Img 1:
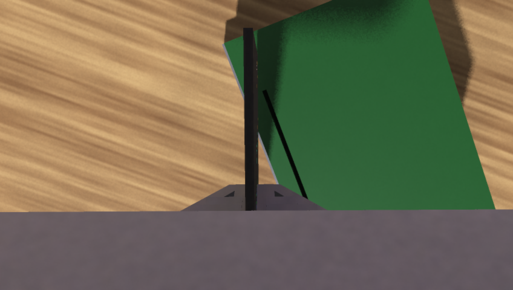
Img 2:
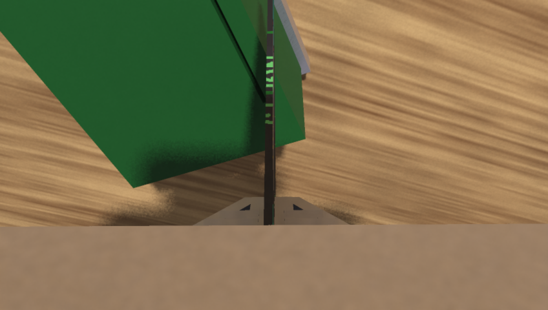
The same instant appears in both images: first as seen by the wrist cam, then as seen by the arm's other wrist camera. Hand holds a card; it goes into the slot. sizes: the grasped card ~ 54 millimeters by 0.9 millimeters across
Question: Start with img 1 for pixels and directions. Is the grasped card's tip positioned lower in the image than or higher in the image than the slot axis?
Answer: higher
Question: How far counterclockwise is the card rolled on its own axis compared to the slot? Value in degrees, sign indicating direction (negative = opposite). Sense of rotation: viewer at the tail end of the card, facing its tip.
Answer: -21
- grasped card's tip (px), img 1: (256, 153)
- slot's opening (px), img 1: (297, 177)
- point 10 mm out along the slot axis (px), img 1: (300, 185)
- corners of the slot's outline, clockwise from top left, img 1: (263, 94), (267, 92), (330, 256), (326, 258)
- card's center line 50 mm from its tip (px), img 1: (254, 202)
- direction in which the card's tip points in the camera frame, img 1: [0.01, -0.16, 0.99]
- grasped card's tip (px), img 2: (272, 57)
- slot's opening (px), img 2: (221, 15)
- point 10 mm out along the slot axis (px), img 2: (218, 38)
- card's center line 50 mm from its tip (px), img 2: (272, 223)
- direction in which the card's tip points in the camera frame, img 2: [0.00, -0.69, 0.73]
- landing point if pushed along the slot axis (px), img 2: (272, 46)
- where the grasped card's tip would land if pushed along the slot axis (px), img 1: (256, 150)
